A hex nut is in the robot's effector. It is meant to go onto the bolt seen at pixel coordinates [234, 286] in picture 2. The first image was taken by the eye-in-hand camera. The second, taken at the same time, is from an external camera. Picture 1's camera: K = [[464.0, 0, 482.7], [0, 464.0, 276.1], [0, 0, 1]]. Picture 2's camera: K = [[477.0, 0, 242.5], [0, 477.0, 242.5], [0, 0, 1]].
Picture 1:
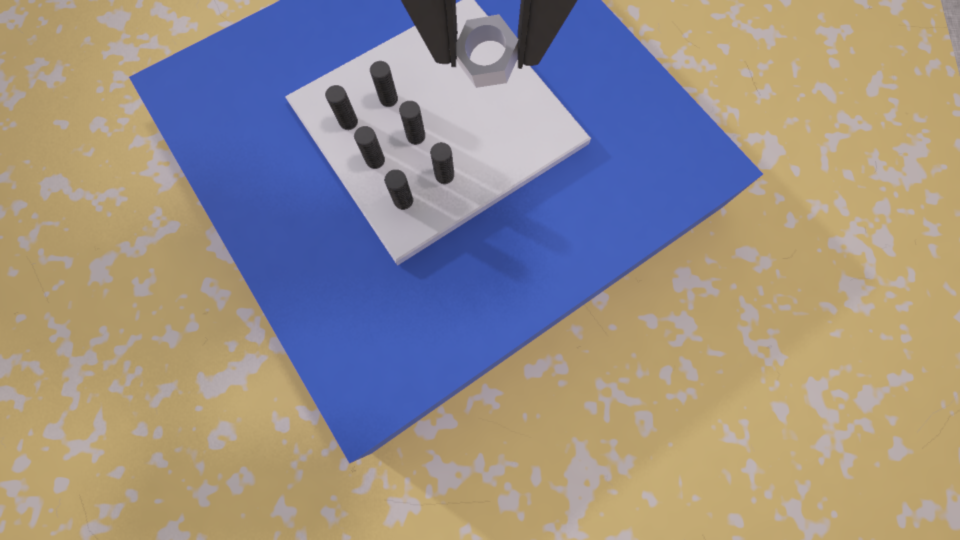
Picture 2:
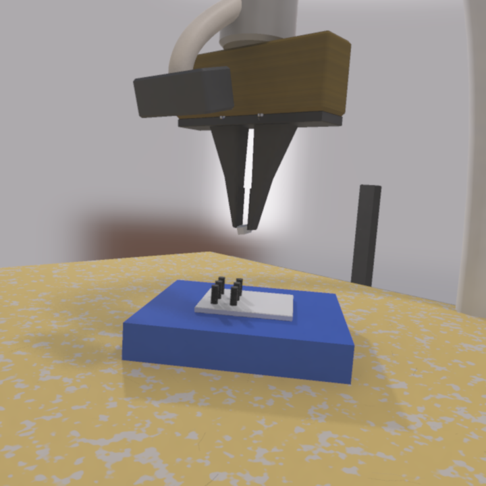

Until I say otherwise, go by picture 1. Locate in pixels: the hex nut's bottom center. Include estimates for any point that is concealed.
[489, 59]
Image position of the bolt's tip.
[440, 151]
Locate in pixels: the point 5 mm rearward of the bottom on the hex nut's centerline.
[485, 45]
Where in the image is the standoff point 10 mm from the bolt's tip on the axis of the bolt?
[437, 130]
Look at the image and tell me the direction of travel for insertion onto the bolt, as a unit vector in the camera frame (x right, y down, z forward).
[-0.01, 0.27, 0.96]
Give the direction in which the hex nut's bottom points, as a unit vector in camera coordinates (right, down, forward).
[0.13, 0.03, 0.99]
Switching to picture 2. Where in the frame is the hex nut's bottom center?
[245, 232]
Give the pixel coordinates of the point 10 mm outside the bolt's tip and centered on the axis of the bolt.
[235, 273]
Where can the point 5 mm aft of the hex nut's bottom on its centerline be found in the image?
[243, 225]
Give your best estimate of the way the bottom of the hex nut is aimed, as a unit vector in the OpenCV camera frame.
[0.19, 0.96, 0.21]
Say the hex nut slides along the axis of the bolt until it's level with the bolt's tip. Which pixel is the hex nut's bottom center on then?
[241, 291]
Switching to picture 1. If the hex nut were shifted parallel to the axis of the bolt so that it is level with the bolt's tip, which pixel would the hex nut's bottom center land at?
[486, 172]
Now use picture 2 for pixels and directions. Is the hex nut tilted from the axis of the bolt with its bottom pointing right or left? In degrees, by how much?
right, 15°
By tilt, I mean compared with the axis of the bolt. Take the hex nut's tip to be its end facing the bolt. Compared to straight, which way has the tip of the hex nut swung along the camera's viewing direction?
Away from the camera
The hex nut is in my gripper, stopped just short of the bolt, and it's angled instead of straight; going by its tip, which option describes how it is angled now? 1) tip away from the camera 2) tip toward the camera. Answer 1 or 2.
1
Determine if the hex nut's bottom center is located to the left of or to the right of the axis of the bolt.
right
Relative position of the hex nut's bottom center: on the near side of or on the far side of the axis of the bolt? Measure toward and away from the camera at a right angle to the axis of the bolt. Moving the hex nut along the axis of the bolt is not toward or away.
near side
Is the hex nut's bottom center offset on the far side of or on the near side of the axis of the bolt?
near side
